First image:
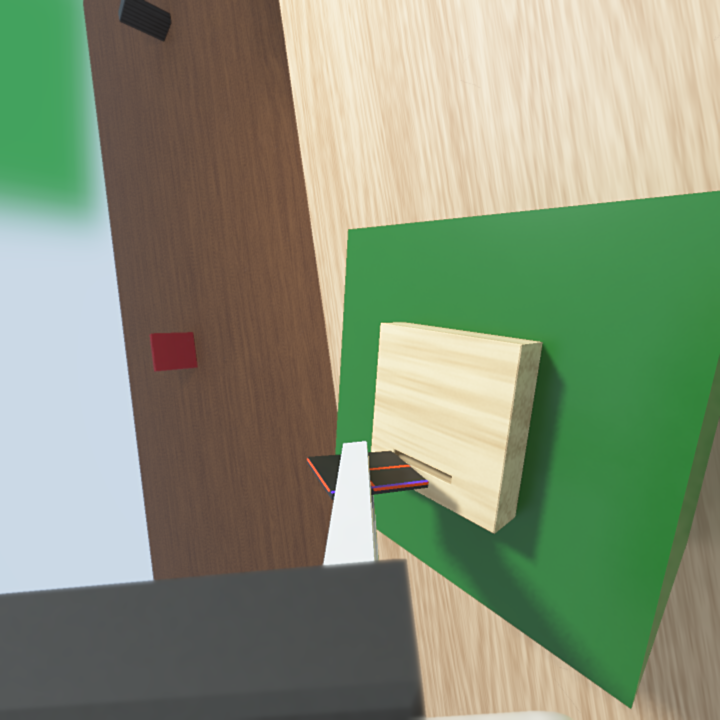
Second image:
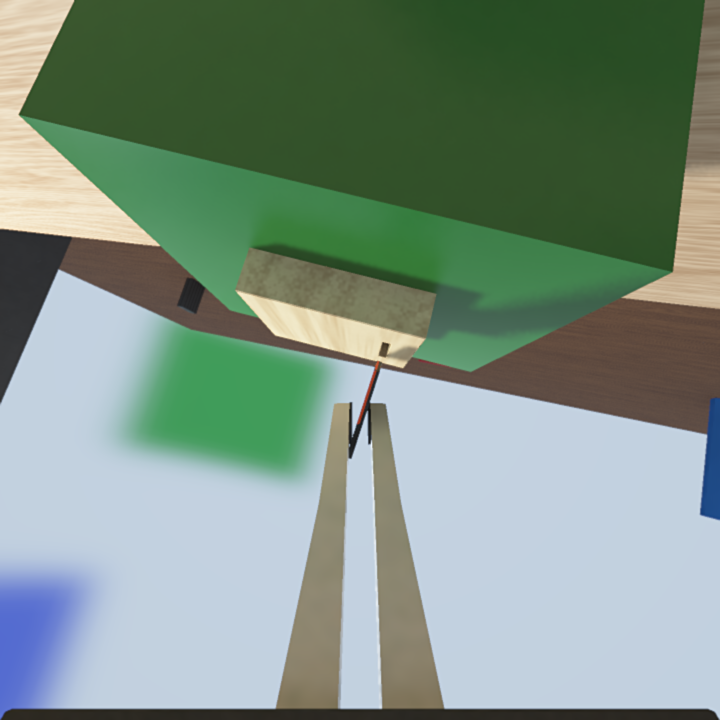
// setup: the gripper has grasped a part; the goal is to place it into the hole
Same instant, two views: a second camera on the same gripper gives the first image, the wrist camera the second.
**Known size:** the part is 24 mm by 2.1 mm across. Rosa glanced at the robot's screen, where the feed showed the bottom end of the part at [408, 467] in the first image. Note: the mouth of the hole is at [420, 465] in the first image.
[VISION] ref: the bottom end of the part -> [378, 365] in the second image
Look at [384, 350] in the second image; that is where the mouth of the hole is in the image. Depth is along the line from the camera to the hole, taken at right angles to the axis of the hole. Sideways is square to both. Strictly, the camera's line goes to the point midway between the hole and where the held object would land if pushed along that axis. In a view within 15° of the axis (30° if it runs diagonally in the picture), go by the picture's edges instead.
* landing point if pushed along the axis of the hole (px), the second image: [382, 350]
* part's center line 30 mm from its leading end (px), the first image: [324, 475]

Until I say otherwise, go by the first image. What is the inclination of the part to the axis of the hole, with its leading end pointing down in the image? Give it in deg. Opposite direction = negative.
14

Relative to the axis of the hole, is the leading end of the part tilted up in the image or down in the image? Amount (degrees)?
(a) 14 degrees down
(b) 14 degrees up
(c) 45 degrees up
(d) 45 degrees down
a

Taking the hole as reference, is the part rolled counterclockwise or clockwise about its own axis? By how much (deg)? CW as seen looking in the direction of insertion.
0 degrees
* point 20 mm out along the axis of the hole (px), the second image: [370, 404]
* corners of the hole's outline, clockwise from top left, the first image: [394, 449], [451, 476], [450, 484], [393, 456]
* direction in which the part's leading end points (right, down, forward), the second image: [0.30, -0.94, -0.15]

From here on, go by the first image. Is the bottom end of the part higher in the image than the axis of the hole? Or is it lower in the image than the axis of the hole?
higher

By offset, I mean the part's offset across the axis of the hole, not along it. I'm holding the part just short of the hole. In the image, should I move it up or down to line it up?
down
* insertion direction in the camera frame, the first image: [0.73, -0.08, 0.68]
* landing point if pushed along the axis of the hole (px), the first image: [419, 463]
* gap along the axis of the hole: 5.7 mm

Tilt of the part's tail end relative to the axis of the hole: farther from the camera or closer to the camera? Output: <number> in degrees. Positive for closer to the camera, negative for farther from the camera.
-13

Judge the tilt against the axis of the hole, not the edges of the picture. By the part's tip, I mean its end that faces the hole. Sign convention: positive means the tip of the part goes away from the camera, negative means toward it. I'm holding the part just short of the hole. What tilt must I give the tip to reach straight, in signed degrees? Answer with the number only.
13
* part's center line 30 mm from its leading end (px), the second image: [353, 441]

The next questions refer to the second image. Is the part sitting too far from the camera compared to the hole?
Yes

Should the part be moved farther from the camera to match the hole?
No
